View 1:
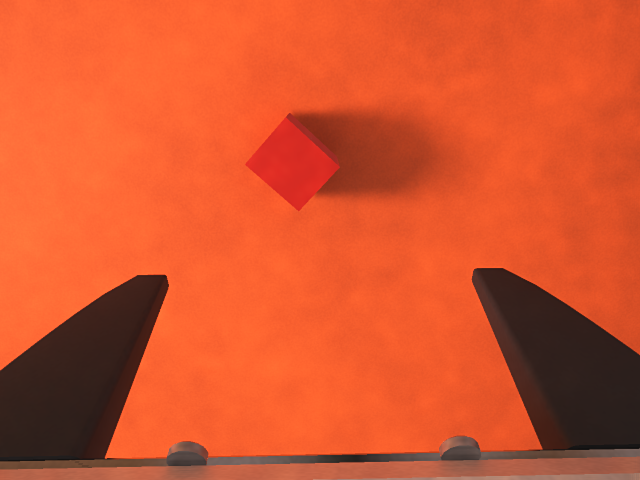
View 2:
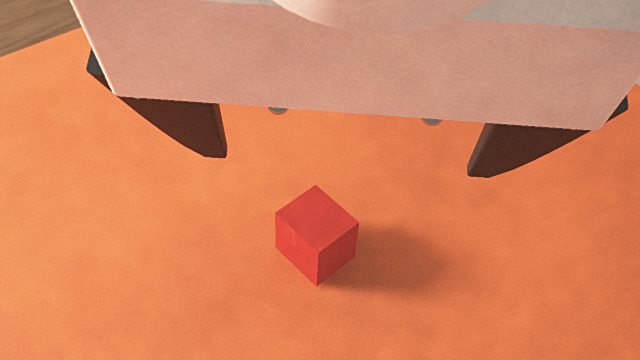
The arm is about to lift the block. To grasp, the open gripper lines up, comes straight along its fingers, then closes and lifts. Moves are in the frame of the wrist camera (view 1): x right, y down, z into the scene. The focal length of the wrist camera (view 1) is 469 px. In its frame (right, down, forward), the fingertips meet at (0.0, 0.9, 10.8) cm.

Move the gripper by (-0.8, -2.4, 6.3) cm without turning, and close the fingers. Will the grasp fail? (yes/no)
yes

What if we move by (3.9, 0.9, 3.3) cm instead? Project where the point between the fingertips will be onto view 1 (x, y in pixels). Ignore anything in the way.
(449, 297)

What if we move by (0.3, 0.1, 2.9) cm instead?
(331, 273)

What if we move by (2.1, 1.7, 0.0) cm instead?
(413, 349)
